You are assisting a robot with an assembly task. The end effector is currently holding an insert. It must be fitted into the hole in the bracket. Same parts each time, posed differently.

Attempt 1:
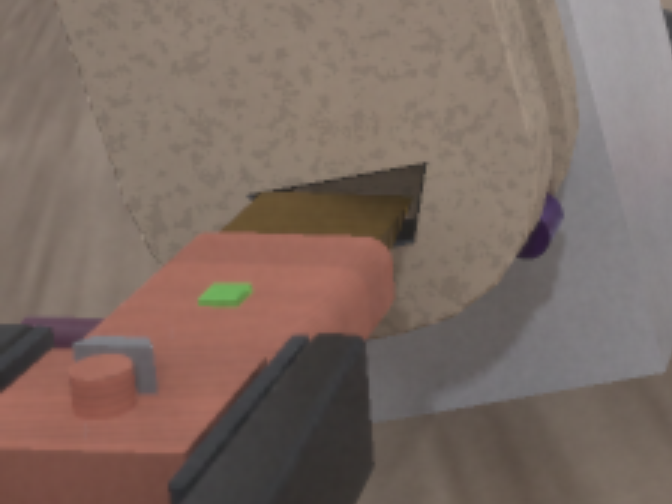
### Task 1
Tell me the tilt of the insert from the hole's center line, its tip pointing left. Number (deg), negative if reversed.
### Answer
0
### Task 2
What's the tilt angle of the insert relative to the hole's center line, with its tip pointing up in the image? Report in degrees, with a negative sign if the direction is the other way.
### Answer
0
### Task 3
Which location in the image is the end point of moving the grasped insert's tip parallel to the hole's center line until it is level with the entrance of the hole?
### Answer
(347, 213)

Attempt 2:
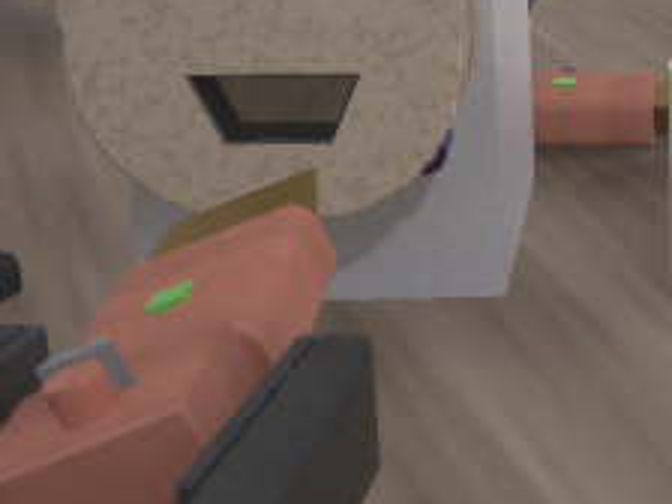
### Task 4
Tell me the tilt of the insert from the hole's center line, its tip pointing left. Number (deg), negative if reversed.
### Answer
2
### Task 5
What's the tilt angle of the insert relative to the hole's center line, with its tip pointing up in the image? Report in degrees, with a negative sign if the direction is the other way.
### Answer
1
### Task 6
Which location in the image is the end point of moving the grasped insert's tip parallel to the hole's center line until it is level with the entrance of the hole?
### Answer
(309, 139)

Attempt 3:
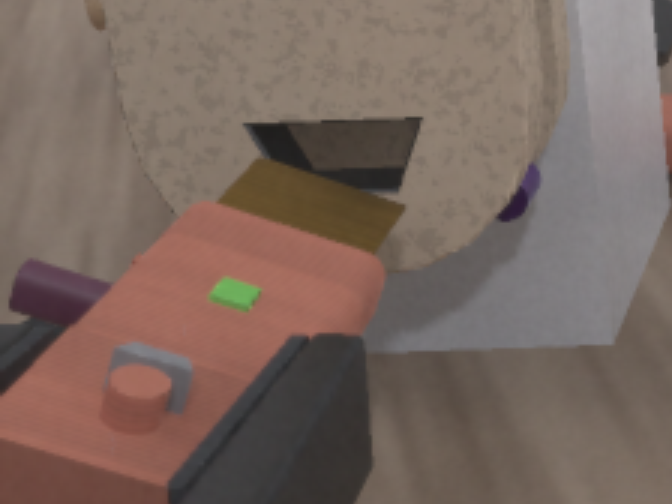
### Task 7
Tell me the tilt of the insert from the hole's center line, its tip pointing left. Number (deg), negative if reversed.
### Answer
2
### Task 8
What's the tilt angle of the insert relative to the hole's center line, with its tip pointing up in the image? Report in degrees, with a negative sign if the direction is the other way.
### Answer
2
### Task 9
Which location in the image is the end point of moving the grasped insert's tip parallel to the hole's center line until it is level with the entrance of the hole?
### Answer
(356, 173)

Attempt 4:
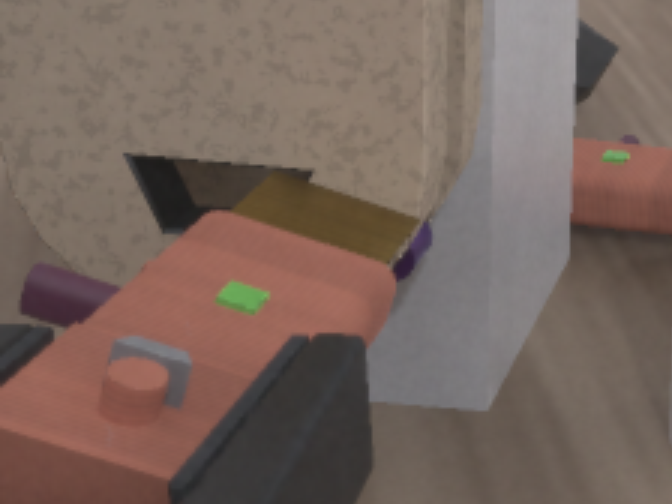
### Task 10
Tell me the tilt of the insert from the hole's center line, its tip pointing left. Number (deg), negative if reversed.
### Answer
0
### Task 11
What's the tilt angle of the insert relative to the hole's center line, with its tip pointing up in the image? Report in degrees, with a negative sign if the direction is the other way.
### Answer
0
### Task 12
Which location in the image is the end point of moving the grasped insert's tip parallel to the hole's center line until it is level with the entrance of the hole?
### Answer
(343, 218)

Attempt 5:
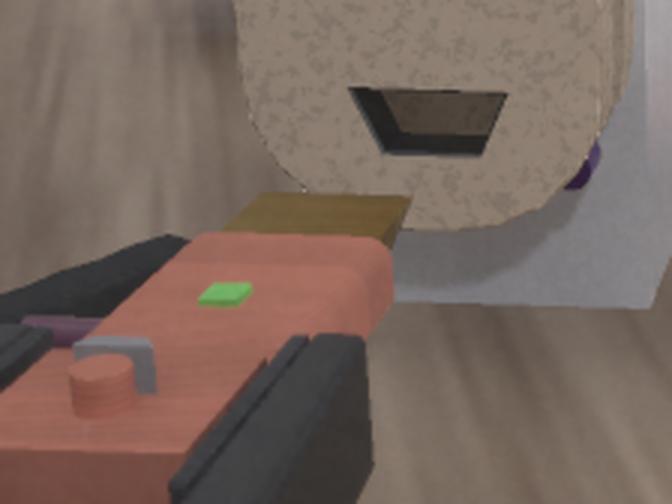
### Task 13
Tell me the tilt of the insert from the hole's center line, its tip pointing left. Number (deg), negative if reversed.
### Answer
0
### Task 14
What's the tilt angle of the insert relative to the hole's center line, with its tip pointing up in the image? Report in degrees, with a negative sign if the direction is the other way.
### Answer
0
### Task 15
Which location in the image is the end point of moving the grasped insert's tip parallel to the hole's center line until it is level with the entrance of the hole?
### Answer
(429, 123)

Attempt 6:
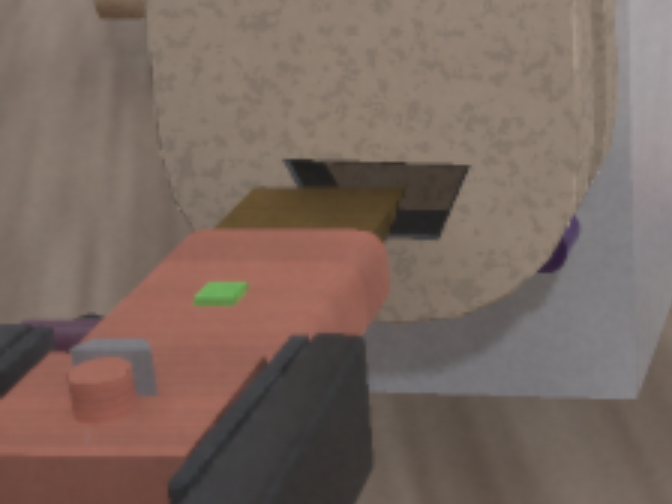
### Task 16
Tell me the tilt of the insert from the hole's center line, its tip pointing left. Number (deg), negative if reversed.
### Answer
1
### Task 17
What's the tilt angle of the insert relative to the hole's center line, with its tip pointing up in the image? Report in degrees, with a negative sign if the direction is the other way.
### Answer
1
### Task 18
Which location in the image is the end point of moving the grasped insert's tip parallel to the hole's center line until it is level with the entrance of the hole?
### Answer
(342, 204)
